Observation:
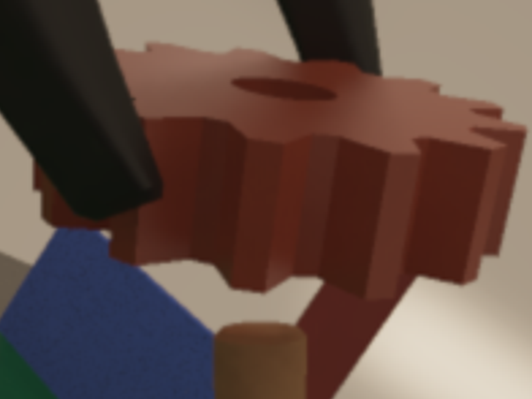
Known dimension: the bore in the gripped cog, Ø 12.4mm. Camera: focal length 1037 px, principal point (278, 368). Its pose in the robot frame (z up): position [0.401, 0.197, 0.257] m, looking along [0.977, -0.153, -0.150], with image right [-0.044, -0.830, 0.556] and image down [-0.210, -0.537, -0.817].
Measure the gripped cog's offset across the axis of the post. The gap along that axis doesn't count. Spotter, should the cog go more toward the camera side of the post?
No
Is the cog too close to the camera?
Yes.
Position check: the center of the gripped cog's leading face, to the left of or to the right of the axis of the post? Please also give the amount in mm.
1 mm right
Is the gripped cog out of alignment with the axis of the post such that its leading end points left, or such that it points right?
Left
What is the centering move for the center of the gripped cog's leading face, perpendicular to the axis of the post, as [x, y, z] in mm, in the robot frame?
[2.8, 0.9, -0.6]
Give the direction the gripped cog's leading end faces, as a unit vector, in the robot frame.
[0.23, -0.44, -0.87]
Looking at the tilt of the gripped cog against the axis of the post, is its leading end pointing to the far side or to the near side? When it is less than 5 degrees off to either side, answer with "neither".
Far side
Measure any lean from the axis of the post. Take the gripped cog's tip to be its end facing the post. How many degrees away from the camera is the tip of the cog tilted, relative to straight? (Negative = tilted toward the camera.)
12°
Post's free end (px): (259, 328)
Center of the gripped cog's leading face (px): (268, 211)
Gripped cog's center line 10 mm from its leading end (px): (279, 128)
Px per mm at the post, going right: 7.9
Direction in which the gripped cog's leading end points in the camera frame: [-0.13, 0.90, 0.42]
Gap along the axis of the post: 15 mm
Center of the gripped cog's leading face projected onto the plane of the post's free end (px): (268, 332)
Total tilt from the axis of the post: 14 degrees
